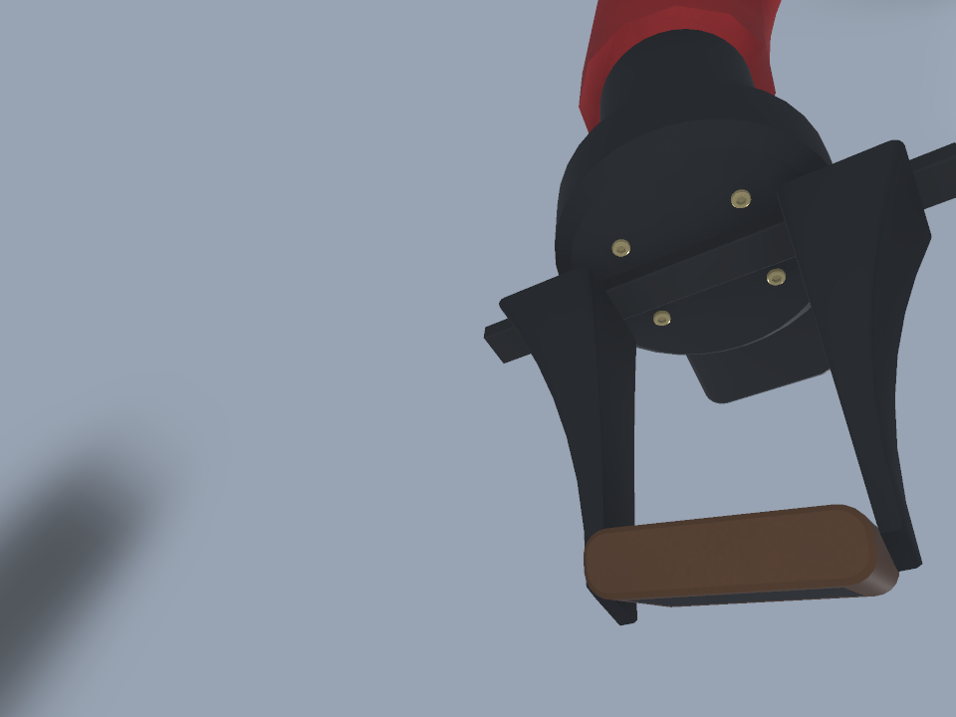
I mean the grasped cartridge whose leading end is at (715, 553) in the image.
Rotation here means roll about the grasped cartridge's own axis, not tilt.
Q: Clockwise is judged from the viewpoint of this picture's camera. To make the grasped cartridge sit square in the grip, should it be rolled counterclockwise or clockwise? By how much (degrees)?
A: Counterclockwise, 8°

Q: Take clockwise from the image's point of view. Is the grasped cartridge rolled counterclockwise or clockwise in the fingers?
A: Clockwise

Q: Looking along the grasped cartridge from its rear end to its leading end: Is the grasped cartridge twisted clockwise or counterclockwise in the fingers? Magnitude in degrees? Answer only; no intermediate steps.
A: Counterclockwise, 8°
